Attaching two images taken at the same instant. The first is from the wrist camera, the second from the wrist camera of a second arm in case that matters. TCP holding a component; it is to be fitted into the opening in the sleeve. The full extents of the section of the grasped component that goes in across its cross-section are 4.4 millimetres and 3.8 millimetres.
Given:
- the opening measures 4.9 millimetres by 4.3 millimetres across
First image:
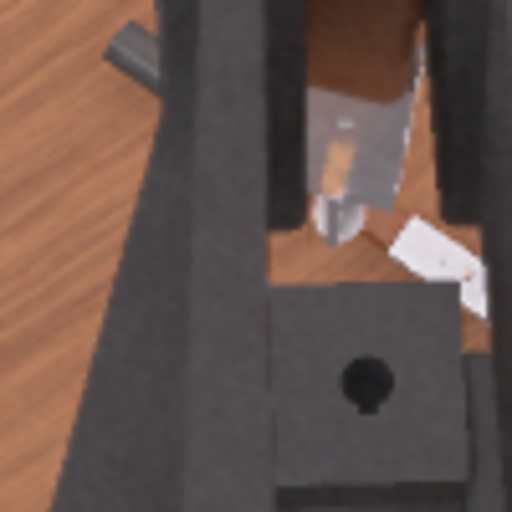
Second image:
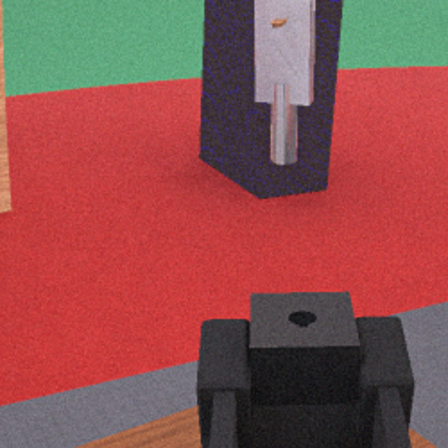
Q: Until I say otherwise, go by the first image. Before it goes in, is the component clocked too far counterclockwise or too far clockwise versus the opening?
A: clockwise
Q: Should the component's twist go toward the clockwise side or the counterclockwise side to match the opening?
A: counterclockwise
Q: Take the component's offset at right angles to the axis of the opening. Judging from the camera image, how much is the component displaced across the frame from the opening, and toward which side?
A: 2.7 mm toward the left
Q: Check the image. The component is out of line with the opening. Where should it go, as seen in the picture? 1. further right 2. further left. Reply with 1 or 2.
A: 1
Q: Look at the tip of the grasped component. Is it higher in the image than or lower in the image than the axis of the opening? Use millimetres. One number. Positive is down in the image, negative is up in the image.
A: -7.1
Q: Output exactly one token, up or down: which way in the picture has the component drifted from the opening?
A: up
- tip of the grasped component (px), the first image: [339, 216]
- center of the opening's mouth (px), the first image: [367, 381]
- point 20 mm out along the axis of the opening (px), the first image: [375, 317]
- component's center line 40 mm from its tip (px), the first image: [360, 18]
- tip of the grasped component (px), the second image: [283, 160]
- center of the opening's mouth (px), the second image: [302, 317]
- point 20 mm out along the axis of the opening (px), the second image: [302, 192]
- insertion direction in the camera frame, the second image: [0.01, 0.88, 0.48]
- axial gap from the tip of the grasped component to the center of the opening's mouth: 22.5 mm
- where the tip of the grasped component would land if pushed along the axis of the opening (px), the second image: [284, 296]
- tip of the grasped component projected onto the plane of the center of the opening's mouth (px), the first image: [334, 298]
